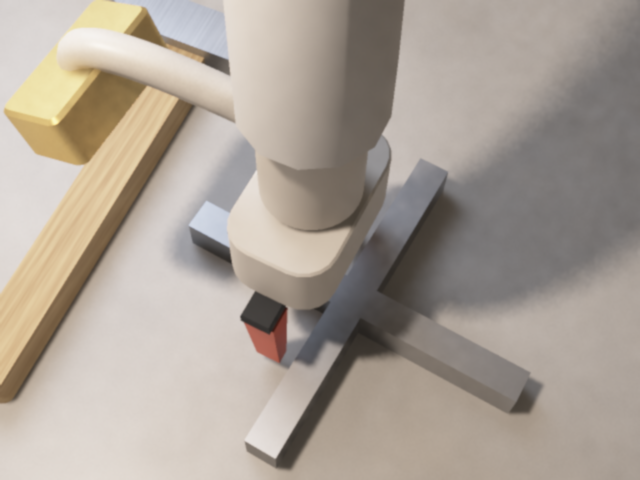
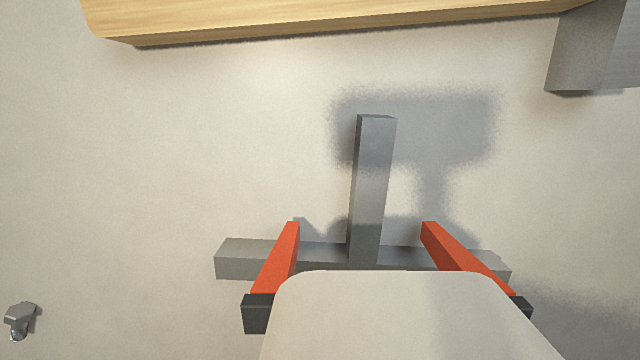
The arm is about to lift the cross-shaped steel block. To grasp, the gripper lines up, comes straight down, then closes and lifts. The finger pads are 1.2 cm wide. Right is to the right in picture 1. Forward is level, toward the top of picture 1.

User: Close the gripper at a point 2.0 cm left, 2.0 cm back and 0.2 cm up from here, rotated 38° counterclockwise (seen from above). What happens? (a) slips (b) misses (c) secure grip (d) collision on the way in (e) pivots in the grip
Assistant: d
